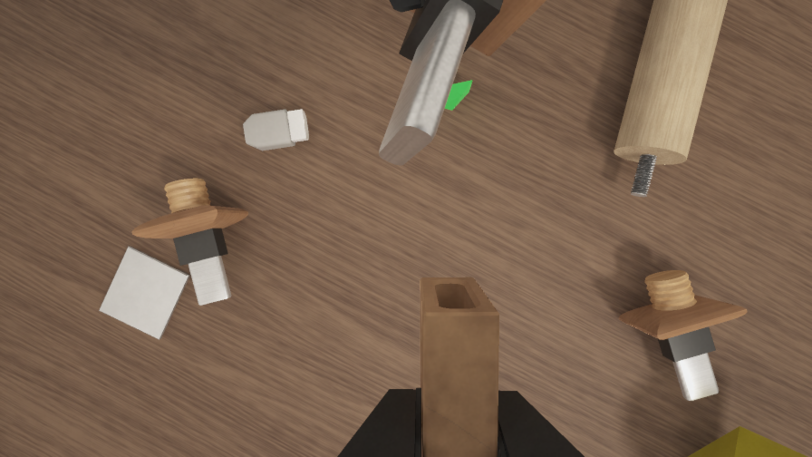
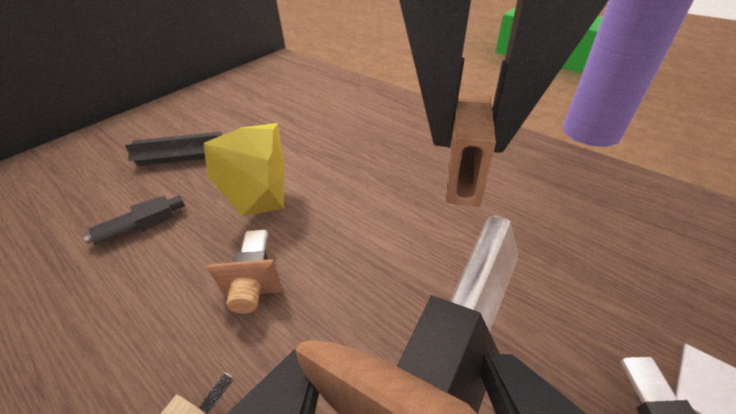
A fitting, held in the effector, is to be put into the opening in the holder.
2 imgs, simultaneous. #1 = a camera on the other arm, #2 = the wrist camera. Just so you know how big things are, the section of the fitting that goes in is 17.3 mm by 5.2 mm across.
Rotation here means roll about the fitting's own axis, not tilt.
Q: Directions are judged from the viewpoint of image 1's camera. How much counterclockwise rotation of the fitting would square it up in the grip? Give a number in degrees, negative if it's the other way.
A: 27

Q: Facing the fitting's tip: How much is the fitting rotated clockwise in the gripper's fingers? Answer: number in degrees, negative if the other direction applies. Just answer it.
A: 27
